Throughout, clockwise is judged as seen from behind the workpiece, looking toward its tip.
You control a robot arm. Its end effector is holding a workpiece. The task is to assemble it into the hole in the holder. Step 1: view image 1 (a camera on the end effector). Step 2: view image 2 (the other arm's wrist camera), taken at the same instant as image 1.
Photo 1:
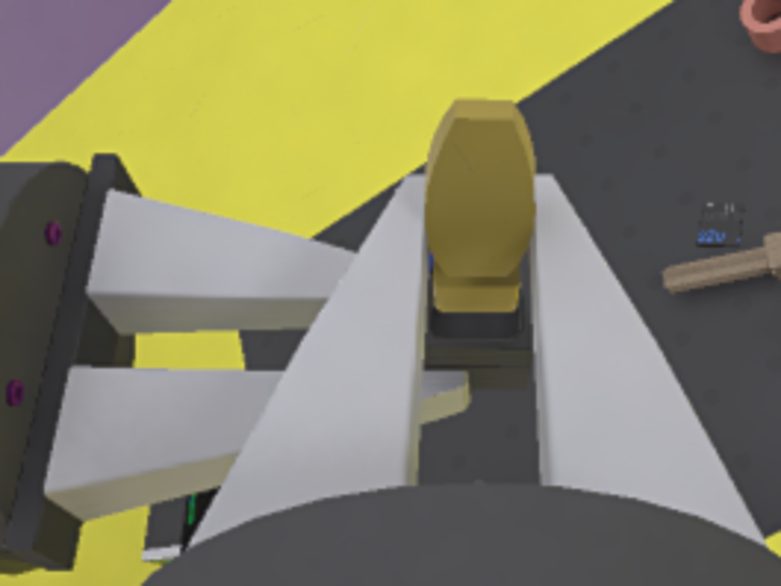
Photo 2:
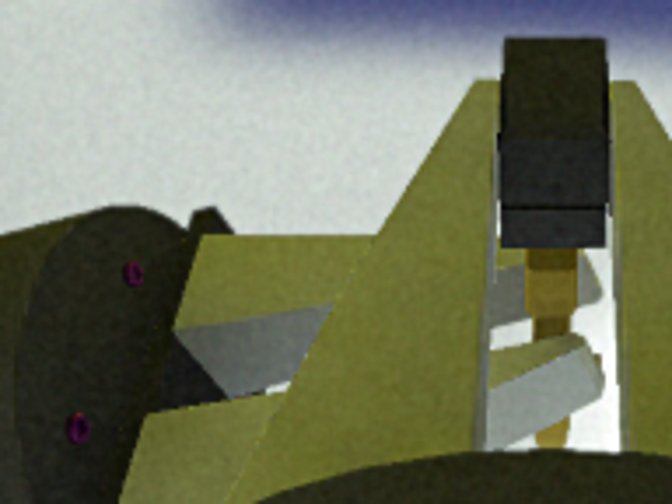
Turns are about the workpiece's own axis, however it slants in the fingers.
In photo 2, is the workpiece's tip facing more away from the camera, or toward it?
toward
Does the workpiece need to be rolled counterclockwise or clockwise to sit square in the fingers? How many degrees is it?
0 deg
